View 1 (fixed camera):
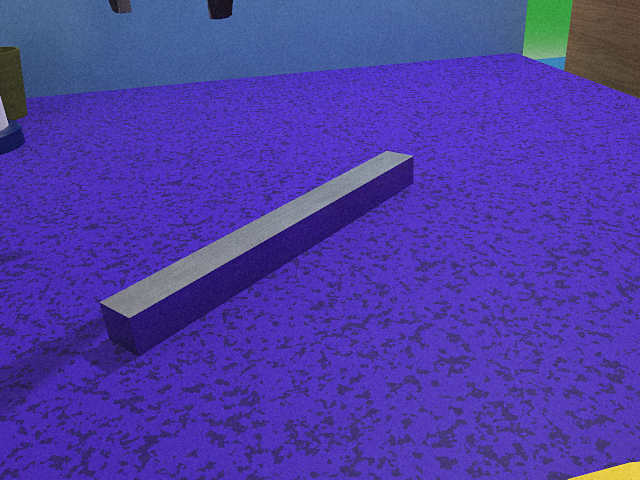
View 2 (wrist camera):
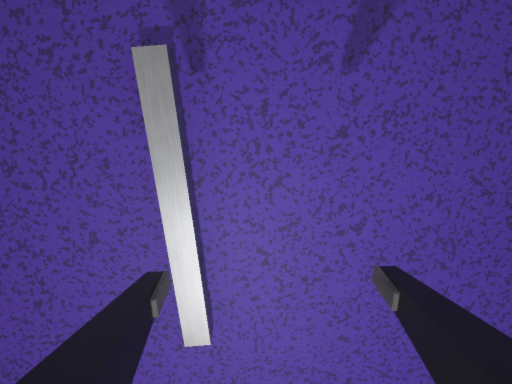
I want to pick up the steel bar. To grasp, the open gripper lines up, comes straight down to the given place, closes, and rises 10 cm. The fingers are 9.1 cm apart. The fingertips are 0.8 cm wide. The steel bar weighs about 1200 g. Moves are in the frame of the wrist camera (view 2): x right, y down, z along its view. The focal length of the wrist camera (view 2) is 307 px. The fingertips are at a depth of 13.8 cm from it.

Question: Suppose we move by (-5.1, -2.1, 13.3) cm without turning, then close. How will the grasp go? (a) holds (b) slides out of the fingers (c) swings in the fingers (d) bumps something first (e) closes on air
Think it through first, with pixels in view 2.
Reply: Open fingertips: (154, 211) and (257, 209)
Their height above the table: 0.9 cm
Way in: clear.
The fingers overlap it by 1.4 cm from their tips.
Width at the pads: 2.4 cm
Once gripped, the pads press on it head-on.
Weight: about 1200 g
Center of mass: (179, 213), 0.2 cm horizontally from the middle of where it's gripped
The pads can hold that.
Answer: a

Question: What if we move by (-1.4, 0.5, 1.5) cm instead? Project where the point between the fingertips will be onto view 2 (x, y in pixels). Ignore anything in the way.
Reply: (242, 278)

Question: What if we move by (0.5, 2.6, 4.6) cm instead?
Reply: (276, 297)

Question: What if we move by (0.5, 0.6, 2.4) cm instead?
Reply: (279, 273)

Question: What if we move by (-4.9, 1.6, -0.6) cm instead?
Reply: (160, 316)
